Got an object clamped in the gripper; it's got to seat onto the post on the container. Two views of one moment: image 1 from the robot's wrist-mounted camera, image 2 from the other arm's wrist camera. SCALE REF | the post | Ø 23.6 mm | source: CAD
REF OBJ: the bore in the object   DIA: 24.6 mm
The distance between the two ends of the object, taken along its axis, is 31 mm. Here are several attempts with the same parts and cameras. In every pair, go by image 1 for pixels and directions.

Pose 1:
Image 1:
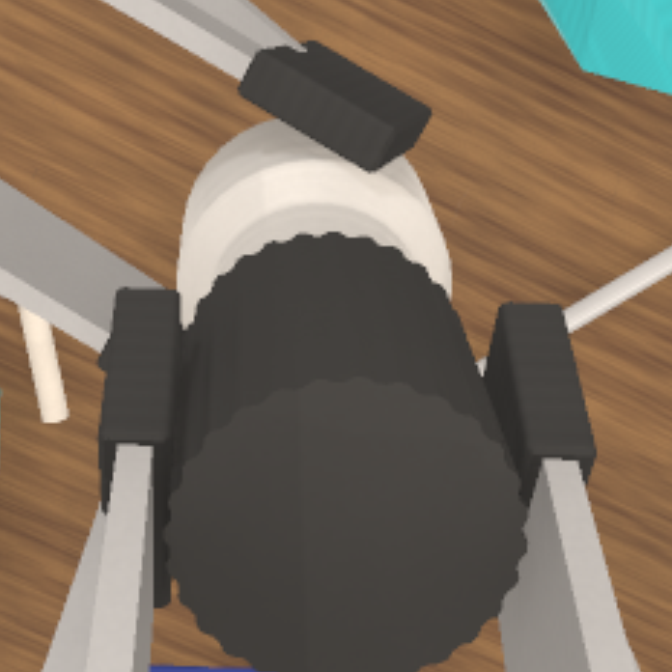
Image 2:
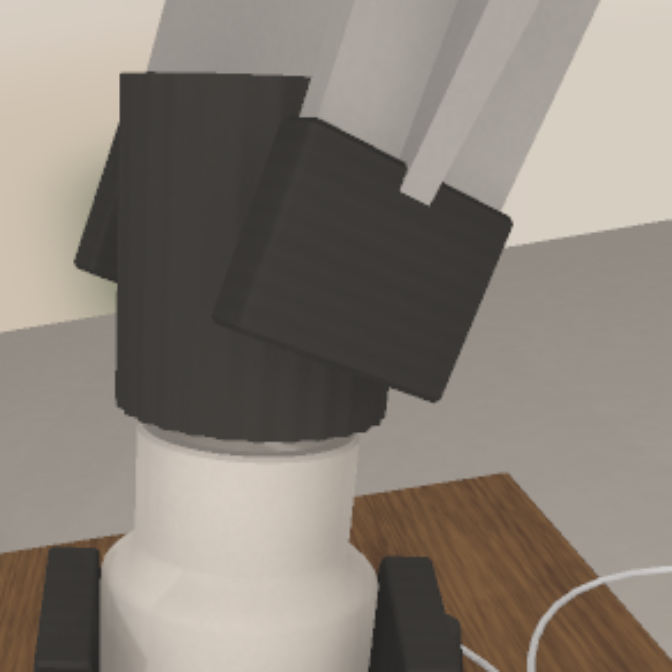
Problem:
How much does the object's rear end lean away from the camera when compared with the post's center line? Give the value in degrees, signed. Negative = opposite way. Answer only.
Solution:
0

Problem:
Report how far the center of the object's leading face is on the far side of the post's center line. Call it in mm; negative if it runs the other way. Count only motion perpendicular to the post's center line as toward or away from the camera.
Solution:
0
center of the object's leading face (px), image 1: [323, 365]
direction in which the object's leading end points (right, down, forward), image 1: [-0.01, -0.38, 0.92]

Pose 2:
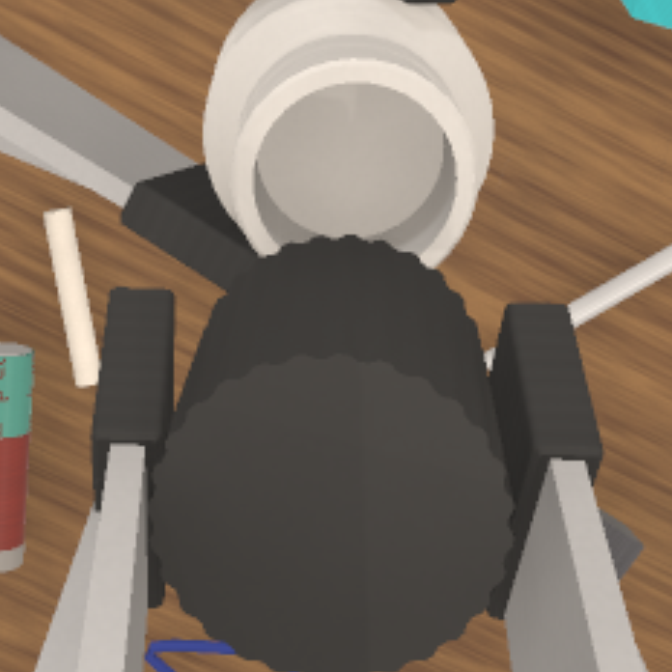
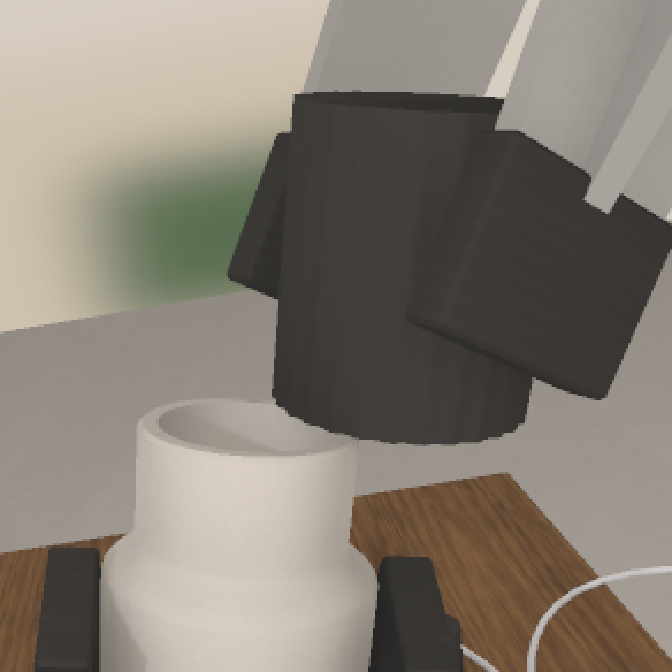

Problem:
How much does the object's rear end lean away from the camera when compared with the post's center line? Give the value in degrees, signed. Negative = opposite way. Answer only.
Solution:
-3

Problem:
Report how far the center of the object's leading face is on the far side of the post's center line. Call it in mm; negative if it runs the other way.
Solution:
19
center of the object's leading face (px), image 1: [340, 371]
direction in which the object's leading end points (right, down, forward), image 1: [0.08, -0.32, 0.94]

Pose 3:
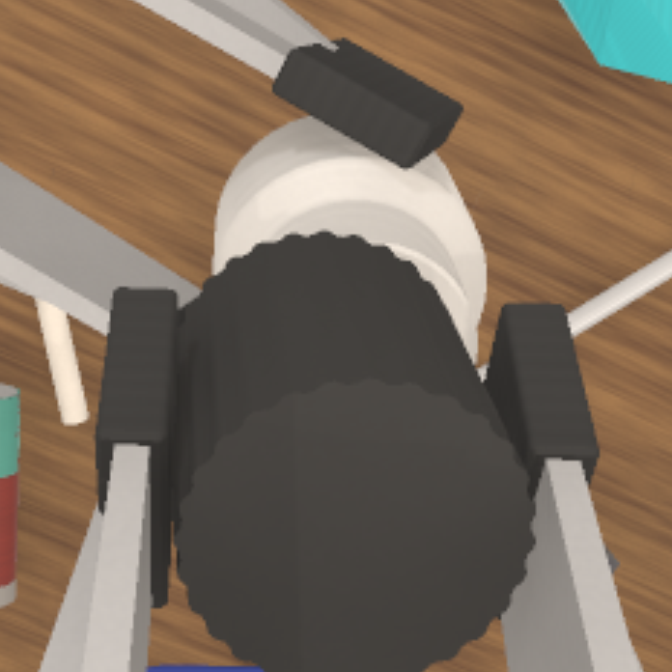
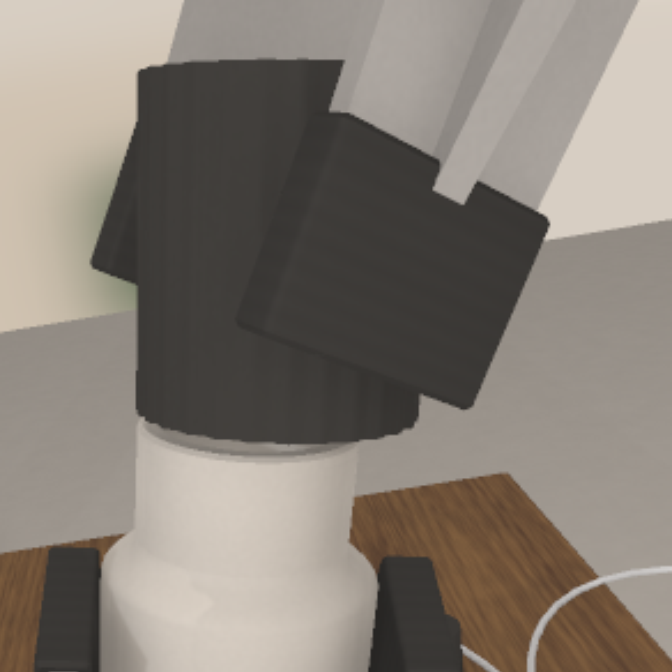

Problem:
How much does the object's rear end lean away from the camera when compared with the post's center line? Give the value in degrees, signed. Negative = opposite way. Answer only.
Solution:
1
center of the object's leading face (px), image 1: [314, 364]
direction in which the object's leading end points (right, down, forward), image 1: [-0.07, -0.39, 0.92]

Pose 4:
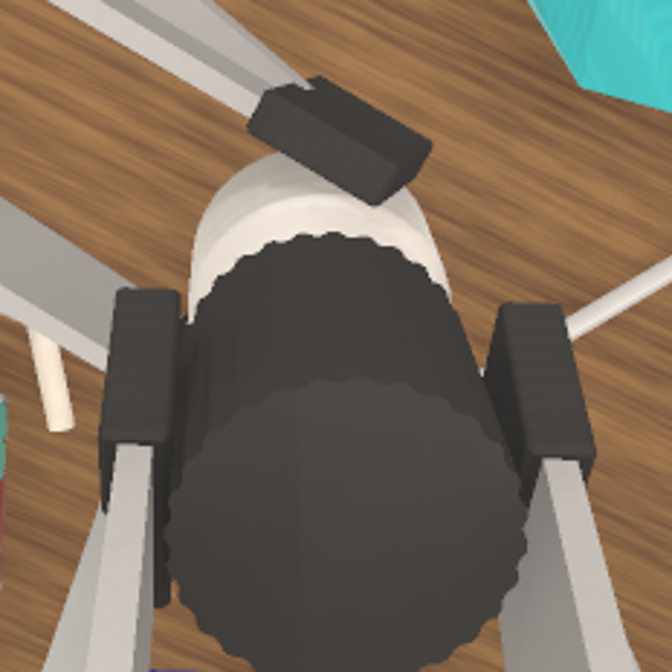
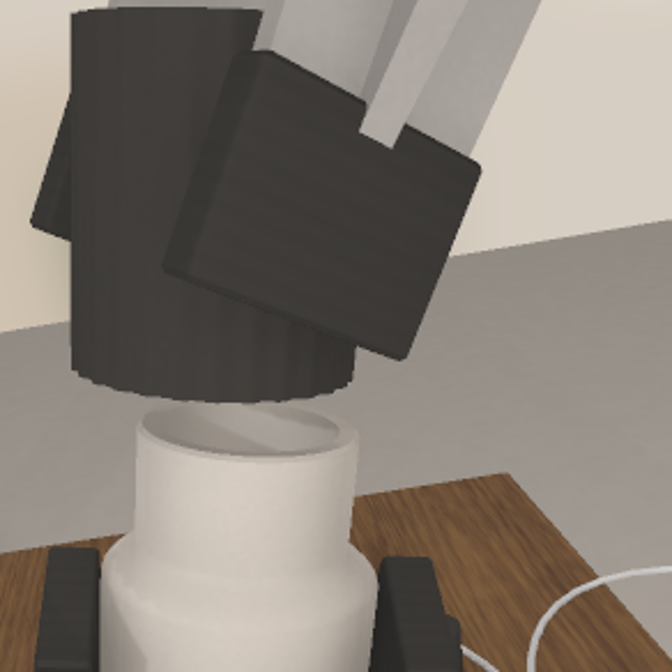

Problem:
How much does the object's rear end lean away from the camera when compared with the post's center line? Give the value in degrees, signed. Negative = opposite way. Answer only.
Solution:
0

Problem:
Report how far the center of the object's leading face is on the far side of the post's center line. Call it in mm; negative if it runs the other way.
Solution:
-5
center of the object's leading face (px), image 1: [323, 365]
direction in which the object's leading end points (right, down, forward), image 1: [-0.01, -0.38, 0.92]

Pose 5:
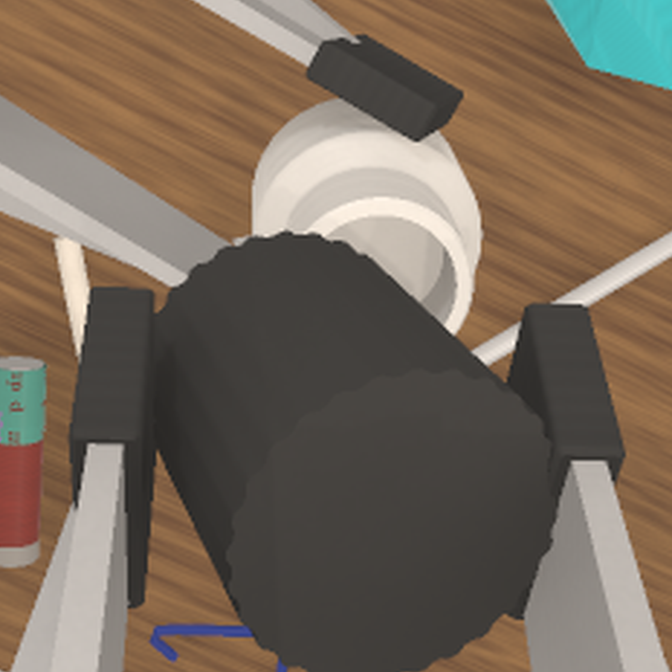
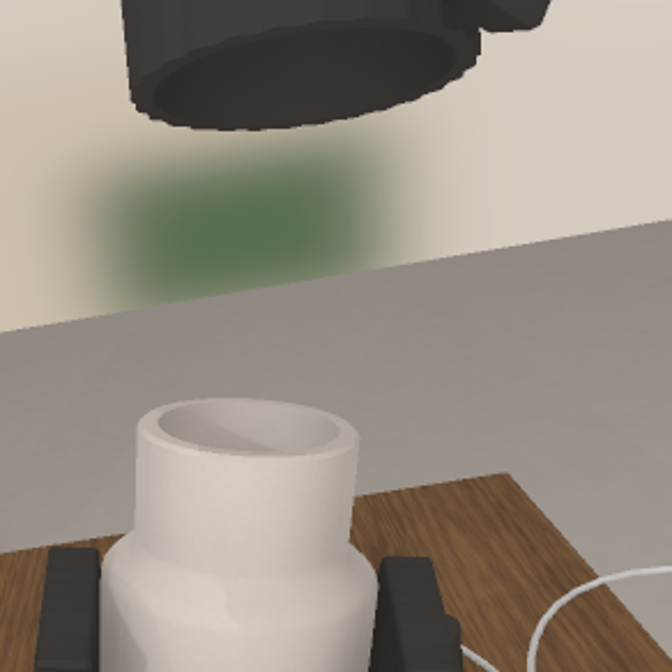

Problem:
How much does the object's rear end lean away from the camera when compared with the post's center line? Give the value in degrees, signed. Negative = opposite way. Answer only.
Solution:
3

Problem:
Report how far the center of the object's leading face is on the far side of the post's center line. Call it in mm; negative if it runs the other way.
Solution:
-7
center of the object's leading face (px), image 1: [276, 366]
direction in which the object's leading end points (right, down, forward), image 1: [-0.30, -0.37, 0.88]

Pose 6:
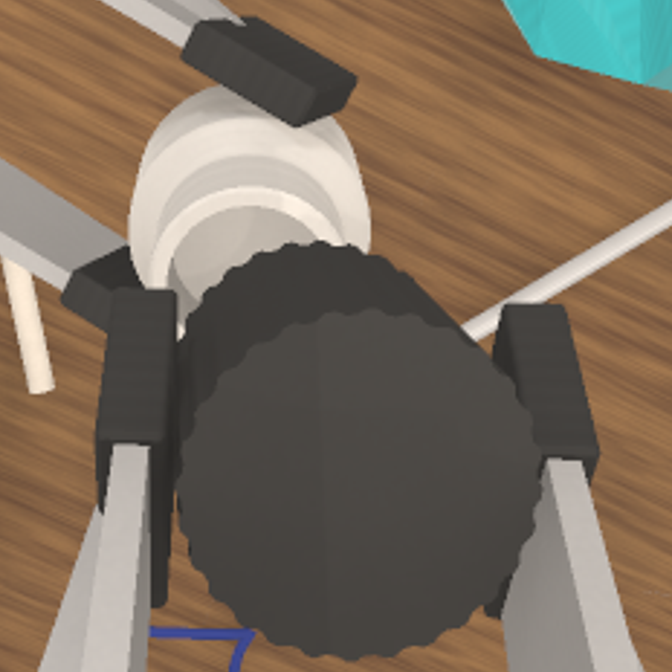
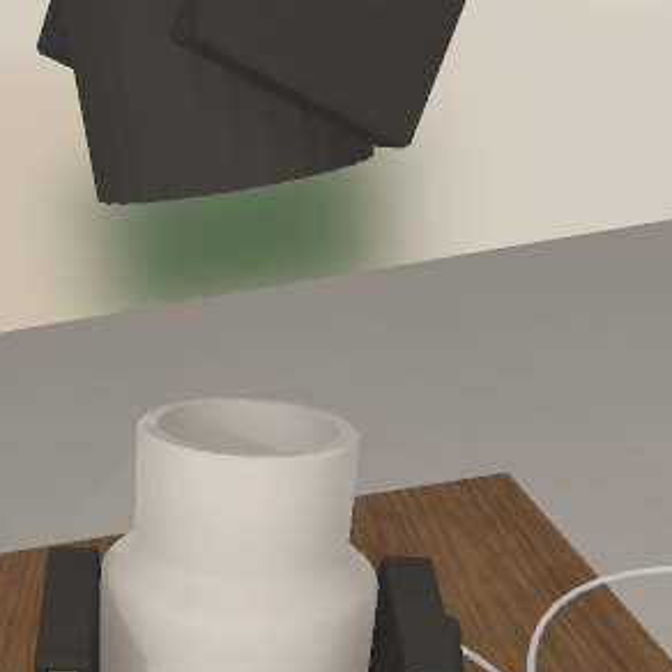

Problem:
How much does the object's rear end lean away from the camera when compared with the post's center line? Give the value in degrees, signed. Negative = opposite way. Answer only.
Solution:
-11

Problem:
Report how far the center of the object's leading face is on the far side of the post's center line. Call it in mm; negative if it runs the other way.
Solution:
1
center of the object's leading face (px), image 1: [313, 381]
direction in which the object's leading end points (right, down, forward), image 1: [-0.08, -0.20, 0.98]
